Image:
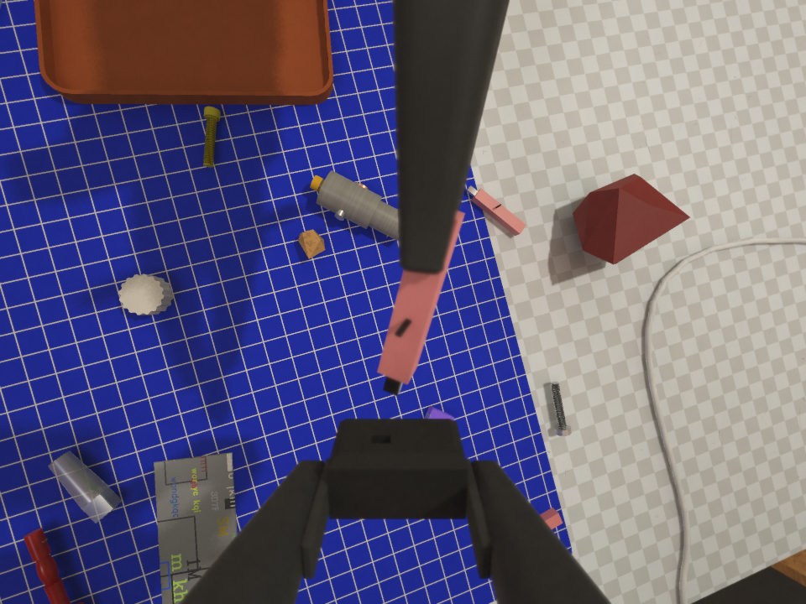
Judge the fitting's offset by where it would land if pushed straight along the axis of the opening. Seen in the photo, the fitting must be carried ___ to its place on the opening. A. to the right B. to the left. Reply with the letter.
B

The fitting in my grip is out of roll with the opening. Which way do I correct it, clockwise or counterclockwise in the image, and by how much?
Counterclockwise, by 17°.

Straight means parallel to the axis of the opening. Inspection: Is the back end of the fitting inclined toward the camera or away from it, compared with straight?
The back end is inclined 13° toward the camera.

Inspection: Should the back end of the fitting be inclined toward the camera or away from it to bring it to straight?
The back end should be inclined 13° away from the camera.

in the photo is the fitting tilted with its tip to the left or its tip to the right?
left

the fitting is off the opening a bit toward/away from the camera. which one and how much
away, 10.4 mm

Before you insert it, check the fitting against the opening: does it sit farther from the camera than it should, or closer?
Farther
